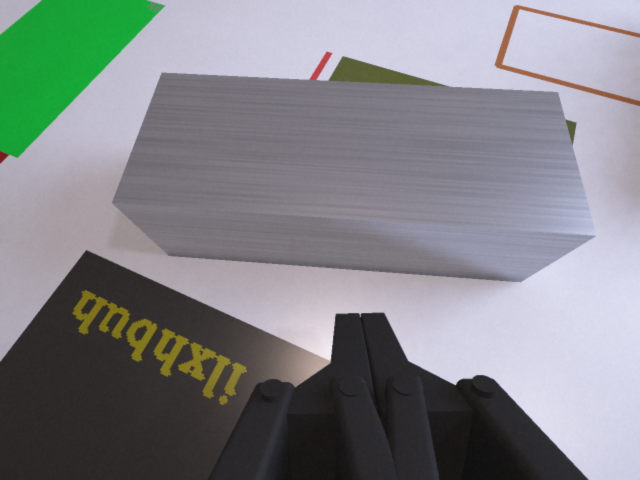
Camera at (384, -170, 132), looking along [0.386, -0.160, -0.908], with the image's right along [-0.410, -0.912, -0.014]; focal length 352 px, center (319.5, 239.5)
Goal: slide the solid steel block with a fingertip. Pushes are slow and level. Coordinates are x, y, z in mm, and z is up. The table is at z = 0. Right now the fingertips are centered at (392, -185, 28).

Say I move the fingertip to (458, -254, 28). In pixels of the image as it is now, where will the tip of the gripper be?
(442, 111)

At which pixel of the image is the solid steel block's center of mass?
(347, 180)

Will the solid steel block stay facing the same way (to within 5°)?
No
